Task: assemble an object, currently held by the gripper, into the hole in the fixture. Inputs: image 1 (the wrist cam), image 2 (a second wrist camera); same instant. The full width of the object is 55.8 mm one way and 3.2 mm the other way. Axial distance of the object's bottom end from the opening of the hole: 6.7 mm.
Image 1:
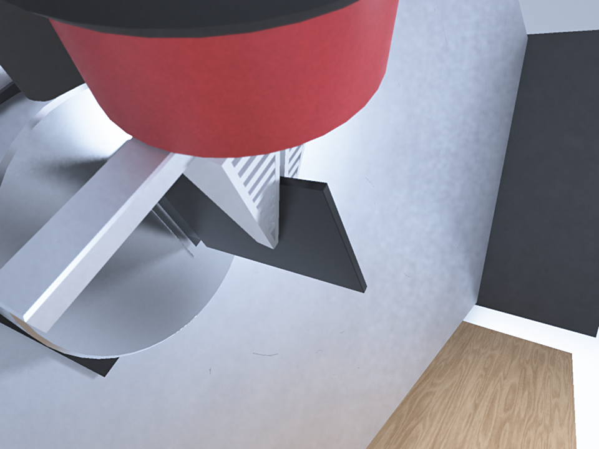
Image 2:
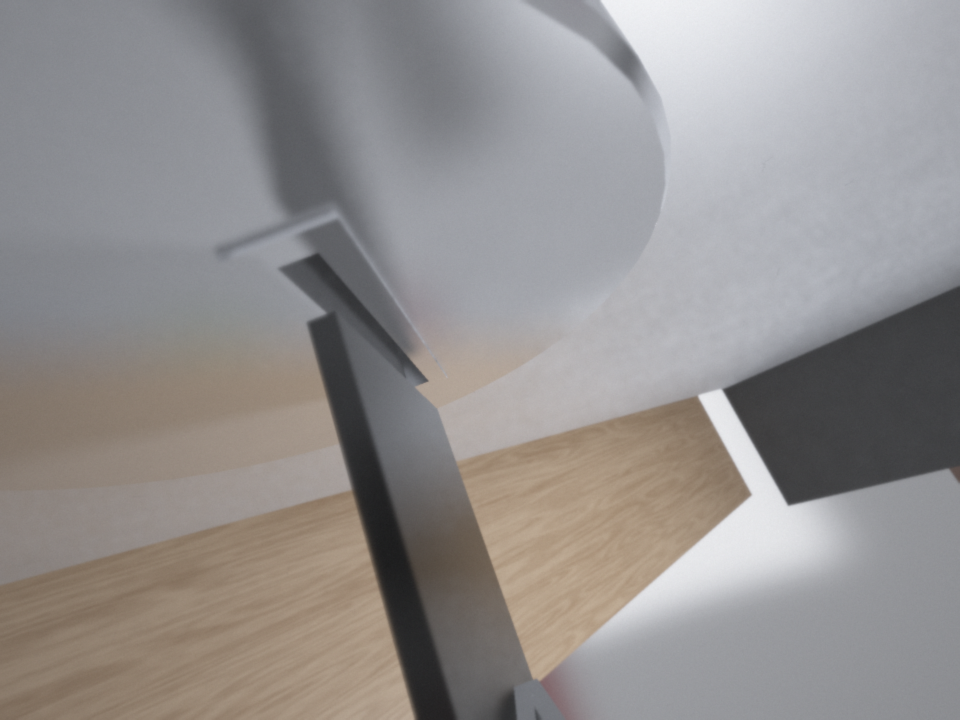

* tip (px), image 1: (177, 206)
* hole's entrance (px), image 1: (166, 205)
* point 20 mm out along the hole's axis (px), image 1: (197, 212)
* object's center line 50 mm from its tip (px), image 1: (267, 227)
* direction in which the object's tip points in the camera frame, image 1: [-0.83, -0.18, 0.53]
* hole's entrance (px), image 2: (380, 345)
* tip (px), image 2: (395, 380)
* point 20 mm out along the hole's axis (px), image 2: (417, 459)
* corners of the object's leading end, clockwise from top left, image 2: (306, 320), (335, 309), (437, 408), (423, 413)
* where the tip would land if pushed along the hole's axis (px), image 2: (383, 344)
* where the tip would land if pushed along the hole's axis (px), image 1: (167, 204)

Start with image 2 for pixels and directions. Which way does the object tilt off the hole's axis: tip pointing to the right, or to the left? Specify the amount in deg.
0°

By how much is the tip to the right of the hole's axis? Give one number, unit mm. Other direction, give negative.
0.5

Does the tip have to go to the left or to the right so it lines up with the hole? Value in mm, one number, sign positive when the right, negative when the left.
-0.5

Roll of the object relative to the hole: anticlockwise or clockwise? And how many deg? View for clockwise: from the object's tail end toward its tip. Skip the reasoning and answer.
0°
